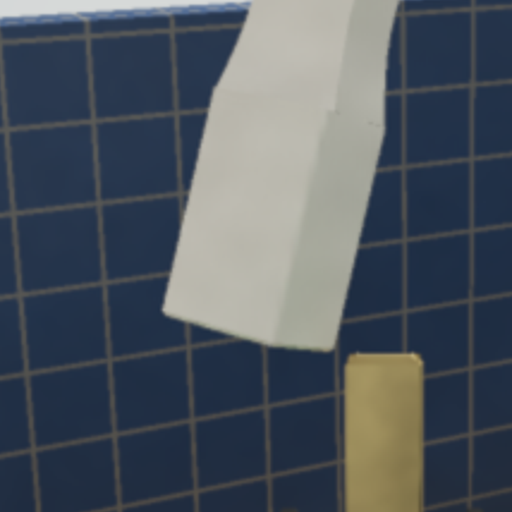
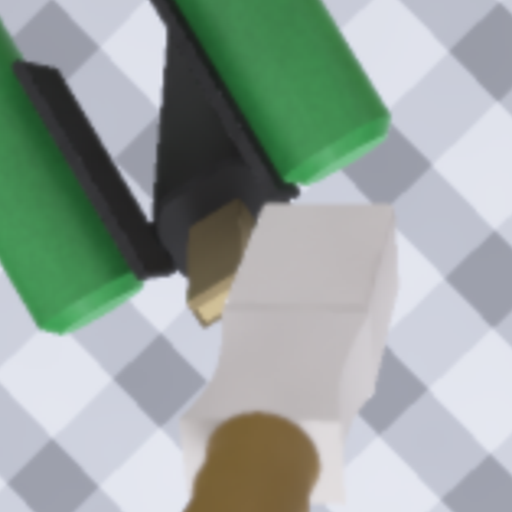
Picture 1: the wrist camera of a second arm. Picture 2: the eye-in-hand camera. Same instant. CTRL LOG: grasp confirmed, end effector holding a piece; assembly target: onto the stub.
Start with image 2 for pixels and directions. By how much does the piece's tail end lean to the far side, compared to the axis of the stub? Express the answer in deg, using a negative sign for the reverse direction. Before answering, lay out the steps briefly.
Leading end at (331, 247)
30 mm back along its center line: (271, 435)
If it were straight, that would be at (353, 389)
The difference has a component of 44.2 px to the far side
At about 13.1 px/mm, that's 44.2 / 13.1 = 3.4 mm
Its tail end leans asin(3.4 / 30) = 7° that way, so its leading end points to the near side
Final answer: +7

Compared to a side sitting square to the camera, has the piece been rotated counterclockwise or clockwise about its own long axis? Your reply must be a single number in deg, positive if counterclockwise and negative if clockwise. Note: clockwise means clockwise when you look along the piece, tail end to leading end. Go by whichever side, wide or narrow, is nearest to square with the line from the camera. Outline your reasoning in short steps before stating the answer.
Across its leading end, its midline runs from (266, 246) to (397, 247)
Square to the camera, that would run from (268, 226) to (394, 267)
So it's rolled about 19° counterclockwise
Final answer: +19

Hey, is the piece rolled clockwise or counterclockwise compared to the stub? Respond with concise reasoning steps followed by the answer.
Across its leading end, its midline runs from (266, 246) to (397, 247)
Matched to the stub, that would run from (276, 275) to (387, 218)
So it's rolled about 29° clockwise
Final answer: Clockwise

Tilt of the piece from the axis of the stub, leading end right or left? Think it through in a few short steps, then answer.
Leading end at (331, 247)
30 mm back along its center line: (271, 435)
If it were straight, that would be at (353, 389)
The difference has a component of 85.0 px left
At about 14.28 px/mm, that's 85.0 / 14.28 = 6.0 mm
Its tail end leans asin(6.0 / 30) = 12° that way, so its leading end points right
Final answer: Right

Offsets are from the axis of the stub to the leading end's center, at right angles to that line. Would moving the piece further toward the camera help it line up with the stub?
No

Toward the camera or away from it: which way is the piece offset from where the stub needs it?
Toward
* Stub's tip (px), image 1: (384, 354)
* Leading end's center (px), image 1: (247, 333)
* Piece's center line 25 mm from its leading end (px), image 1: (322, 13)
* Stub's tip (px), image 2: (222, 302)
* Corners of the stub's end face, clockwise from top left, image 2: (188, 307), (241, 275), (256, 297), (204, 329)
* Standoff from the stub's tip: 1.6 mm
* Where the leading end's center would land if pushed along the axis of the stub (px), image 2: (330, 241)
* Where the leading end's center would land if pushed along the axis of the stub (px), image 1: (247, 354)

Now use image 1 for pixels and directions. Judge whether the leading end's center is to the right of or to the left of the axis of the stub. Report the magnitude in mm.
Left, 10.3 mm
